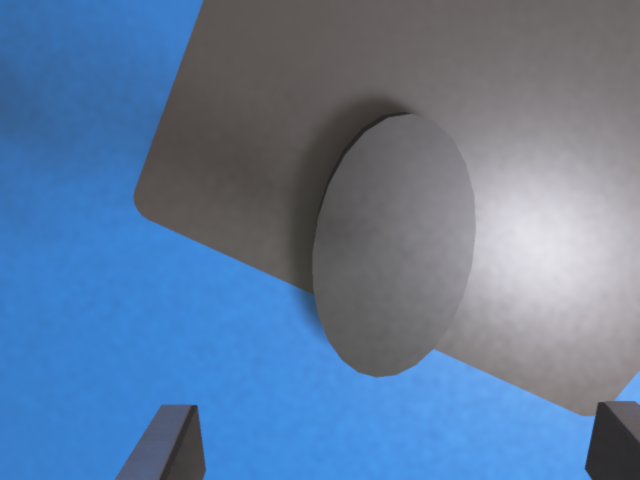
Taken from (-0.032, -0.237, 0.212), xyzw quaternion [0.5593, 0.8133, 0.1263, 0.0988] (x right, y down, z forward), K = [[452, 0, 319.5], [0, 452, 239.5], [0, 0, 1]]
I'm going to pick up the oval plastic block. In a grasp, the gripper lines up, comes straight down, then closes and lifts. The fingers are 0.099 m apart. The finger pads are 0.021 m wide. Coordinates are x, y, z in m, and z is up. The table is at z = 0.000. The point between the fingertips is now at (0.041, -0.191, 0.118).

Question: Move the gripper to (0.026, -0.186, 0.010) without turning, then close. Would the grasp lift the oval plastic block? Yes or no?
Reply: Yes

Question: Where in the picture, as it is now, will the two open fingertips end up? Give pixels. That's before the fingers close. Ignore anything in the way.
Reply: (282, 252) and (491, 248)

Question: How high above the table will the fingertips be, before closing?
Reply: 0.010 m

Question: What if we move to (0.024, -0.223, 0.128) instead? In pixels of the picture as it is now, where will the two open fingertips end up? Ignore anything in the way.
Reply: (74, 369) and (528, 365)

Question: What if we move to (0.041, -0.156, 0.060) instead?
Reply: (328, 355) and (586, 352)

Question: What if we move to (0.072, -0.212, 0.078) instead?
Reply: (152, 403) and (429, 400)
